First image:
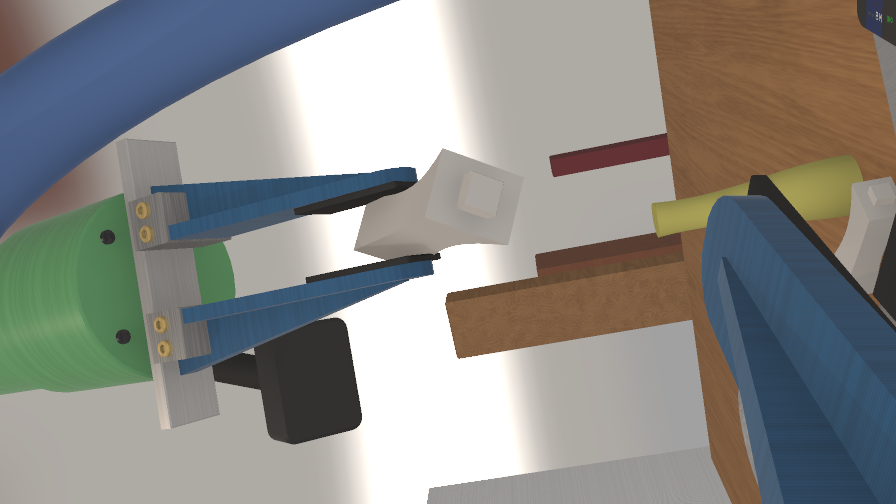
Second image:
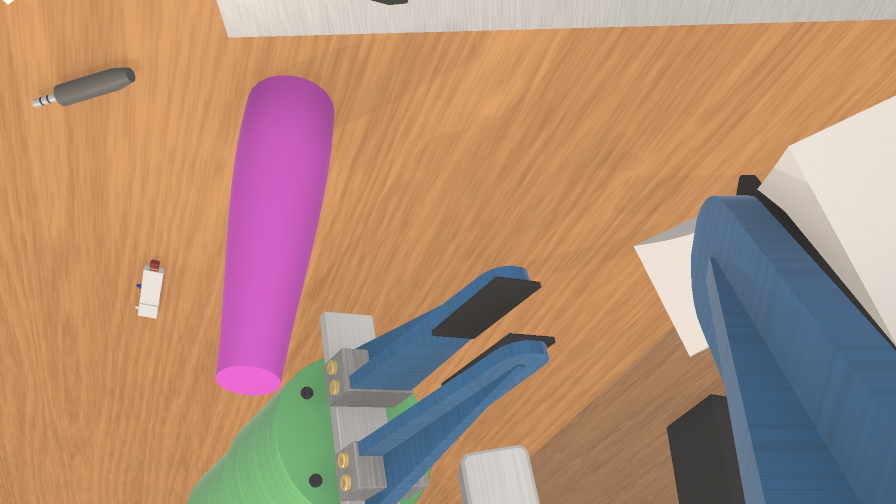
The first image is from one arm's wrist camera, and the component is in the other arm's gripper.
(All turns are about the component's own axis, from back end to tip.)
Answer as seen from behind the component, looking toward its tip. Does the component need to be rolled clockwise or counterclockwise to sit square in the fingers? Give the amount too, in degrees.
clockwise, 25.3°
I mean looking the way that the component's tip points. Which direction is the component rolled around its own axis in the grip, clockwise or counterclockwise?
counterclockwise
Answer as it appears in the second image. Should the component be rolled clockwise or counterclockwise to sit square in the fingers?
clockwise
